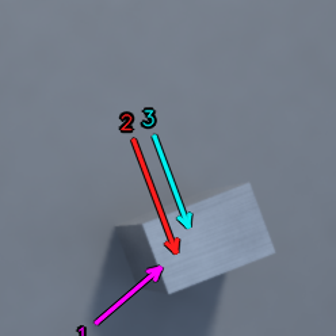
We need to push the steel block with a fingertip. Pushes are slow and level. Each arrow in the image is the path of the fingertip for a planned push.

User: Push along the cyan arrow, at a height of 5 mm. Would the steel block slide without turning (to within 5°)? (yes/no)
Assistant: no
